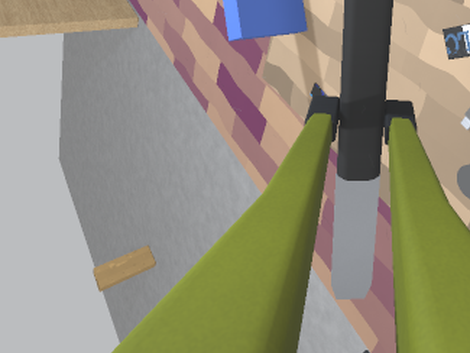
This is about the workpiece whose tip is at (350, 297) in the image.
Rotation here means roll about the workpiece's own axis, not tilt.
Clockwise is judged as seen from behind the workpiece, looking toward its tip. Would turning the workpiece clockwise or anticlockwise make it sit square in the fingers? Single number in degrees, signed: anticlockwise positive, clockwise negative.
-5
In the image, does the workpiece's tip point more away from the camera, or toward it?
Away
